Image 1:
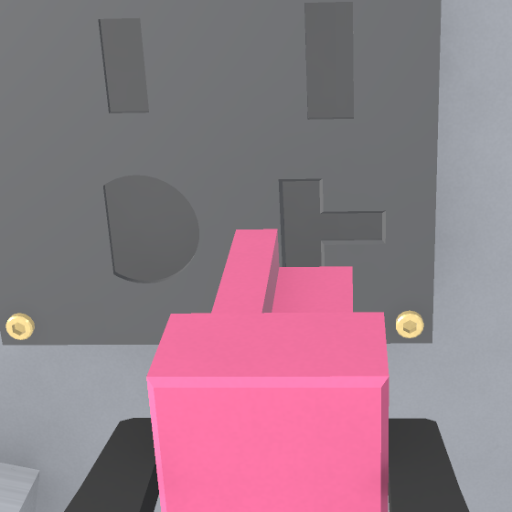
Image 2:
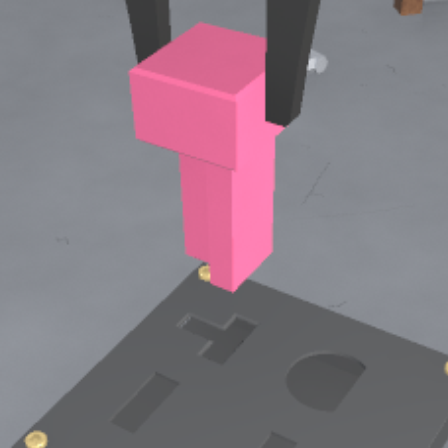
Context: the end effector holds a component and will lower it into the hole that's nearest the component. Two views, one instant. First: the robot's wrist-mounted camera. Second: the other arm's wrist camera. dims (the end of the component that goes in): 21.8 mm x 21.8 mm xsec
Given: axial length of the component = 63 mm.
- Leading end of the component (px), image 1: x=296, y=278
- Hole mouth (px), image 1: x=332, y=228
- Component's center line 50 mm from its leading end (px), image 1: x=278, y=426
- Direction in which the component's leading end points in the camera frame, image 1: [0.05, -0.38, 0.92]
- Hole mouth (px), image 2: x=211, y=331
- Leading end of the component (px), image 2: x=221, y=263
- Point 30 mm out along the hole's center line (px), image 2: x=208, y=258
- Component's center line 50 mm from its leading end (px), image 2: x=217, y=105
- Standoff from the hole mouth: 32.6 mm
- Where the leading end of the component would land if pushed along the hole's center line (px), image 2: x=223, y=342
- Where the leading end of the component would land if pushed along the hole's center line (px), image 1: x=303, y=217
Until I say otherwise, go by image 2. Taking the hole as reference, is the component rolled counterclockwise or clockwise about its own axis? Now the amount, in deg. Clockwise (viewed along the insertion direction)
0°
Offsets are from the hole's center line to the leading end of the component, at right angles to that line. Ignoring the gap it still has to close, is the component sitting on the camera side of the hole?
Yes
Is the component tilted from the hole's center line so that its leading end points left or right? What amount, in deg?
0°
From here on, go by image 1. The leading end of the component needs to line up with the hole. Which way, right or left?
Right
